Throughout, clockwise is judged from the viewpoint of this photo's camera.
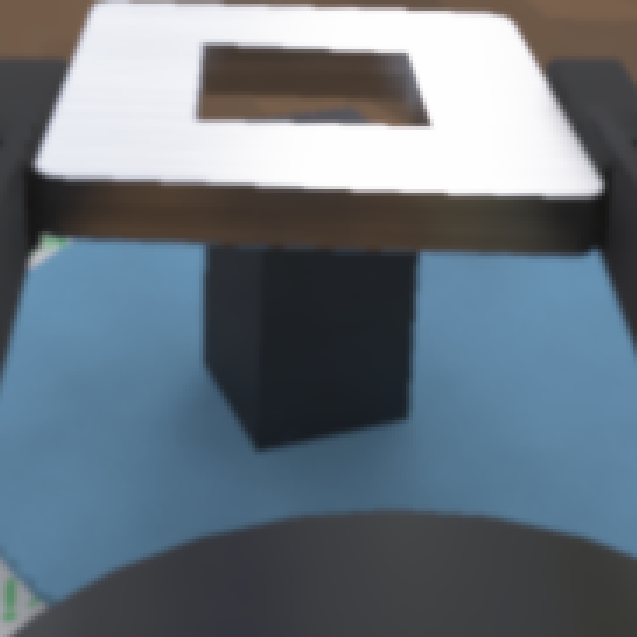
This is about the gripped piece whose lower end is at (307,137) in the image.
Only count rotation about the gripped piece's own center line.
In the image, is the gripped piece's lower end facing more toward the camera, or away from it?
away
